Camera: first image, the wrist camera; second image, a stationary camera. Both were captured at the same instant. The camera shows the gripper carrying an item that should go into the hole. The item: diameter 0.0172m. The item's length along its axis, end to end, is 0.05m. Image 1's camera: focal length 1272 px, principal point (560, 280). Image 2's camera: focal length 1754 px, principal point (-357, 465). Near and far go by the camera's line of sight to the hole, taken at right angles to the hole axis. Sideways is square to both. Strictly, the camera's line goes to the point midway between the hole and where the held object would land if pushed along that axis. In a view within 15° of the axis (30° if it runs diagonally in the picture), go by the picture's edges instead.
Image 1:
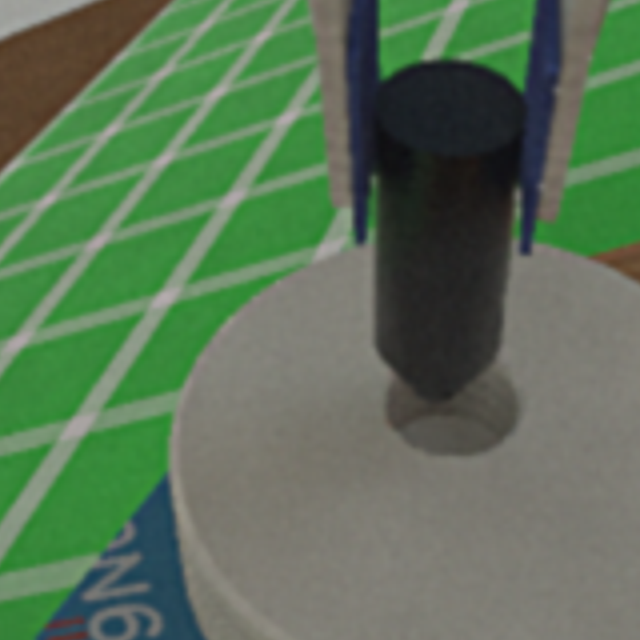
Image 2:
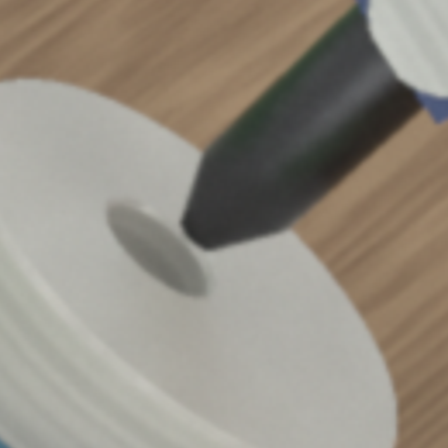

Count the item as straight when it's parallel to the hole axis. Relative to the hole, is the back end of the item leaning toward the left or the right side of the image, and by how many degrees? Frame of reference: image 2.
Toward the right side, 2.8 degrees
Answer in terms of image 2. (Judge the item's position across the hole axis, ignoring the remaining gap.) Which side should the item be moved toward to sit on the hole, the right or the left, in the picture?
left
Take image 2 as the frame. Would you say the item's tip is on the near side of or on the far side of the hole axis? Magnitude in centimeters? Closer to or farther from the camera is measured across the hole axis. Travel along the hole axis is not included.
0.3 cm to the near side
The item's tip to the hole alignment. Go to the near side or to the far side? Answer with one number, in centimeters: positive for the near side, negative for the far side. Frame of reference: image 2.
-0.3
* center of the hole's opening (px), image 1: (452, 399)
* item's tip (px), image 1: (435, 384)
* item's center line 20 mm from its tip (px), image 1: (440, 286)
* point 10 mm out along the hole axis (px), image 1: (457, 352)
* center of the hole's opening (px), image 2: (160, 246)
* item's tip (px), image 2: (197, 234)
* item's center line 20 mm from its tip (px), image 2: (295, 143)
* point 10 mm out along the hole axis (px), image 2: (204, 200)
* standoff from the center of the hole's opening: 0.6 cm
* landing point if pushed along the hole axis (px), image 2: (168, 264)
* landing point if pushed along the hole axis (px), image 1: (432, 414)
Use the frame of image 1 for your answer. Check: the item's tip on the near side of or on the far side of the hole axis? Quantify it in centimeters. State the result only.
0.3 cm to the near side
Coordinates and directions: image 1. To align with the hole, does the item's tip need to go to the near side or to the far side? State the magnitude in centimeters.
0.3 cm to the far side
